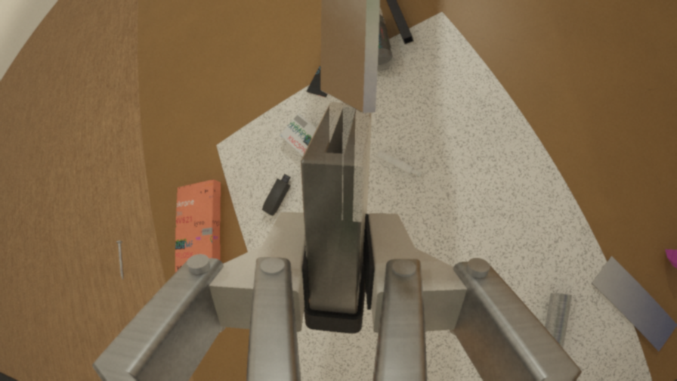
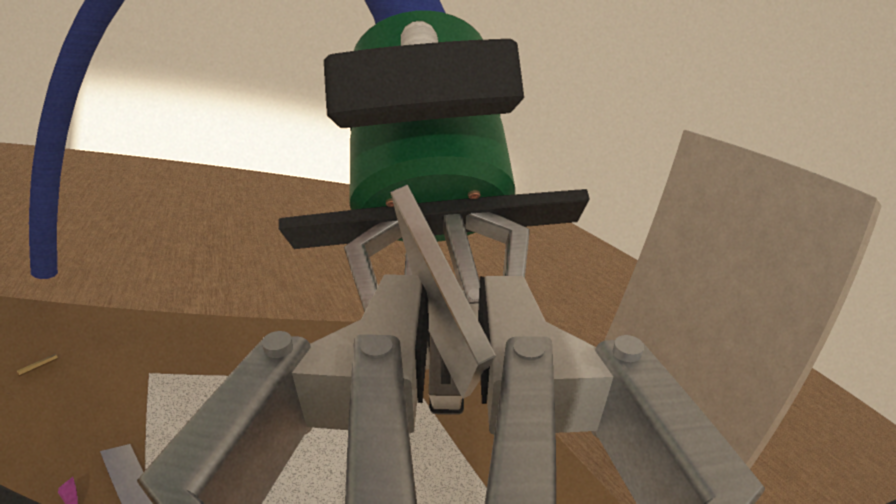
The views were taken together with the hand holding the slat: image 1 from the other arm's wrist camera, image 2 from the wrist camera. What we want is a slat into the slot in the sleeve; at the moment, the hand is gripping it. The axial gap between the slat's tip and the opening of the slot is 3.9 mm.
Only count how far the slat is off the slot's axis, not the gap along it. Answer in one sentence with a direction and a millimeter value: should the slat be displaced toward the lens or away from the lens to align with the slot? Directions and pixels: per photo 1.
It should be displaced 6.5 mm toward the lens.
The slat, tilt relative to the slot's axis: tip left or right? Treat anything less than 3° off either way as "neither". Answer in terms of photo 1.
neither
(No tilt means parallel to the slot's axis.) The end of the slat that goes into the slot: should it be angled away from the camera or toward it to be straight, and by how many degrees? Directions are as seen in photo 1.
Away from the camera, 5.2°
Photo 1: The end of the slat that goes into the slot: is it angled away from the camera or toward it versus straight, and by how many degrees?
Toward the camera, 5.2°
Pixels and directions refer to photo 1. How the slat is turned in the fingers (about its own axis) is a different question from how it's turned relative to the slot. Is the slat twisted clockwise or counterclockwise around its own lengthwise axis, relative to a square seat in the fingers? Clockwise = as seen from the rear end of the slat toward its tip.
counterclockwise
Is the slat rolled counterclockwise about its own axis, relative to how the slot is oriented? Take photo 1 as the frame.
yes
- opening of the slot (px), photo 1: (343, 125)
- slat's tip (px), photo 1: (344, 100)
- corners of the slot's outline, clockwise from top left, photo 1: (343, 106), (355, 107), (343, 153), (325, 152)
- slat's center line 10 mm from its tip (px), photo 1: (345, 56)
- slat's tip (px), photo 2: (447, 359)
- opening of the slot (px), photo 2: (446, 343)
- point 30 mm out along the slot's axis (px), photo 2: (445, 315)
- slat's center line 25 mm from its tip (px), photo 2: (446, 347)
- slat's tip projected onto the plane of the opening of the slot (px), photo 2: (447, 361)
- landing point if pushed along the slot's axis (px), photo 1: (344, 116)
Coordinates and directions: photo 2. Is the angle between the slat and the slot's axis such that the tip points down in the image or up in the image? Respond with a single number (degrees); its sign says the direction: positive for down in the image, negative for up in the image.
-5.3
